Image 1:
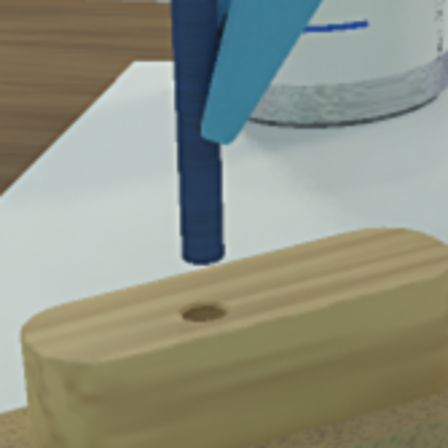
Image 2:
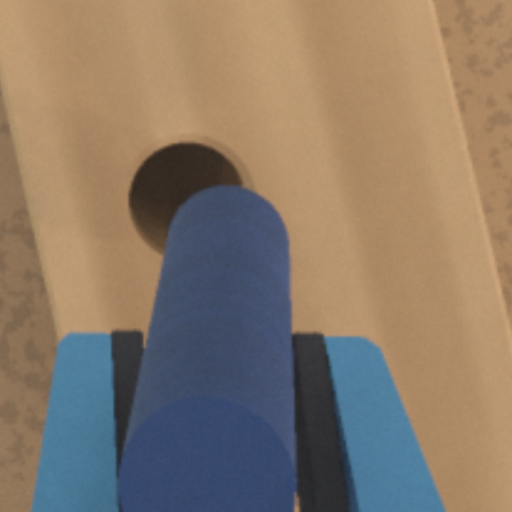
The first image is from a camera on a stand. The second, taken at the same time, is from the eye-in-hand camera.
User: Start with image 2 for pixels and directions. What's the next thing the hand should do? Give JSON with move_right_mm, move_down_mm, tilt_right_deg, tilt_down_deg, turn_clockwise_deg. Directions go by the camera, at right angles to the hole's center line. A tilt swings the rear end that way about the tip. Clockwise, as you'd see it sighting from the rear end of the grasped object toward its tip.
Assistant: {"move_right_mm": -1.8, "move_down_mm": -0.9, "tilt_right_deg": 5, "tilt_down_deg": -1, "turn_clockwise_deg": 0}
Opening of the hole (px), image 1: (204, 311)
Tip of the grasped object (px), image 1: (203, 255)
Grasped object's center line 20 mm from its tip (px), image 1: (198, 139)
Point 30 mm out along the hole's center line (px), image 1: (191, 132)
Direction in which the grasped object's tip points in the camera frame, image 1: [0.08, 0.82, 0.57]
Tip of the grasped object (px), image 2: (228, 246)
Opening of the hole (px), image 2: (187, 203)
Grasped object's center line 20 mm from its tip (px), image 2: (220, 334)
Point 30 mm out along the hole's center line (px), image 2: (223, 317)
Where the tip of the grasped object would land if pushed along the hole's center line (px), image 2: (217, 217)
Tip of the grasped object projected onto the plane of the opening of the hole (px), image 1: (206, 306)
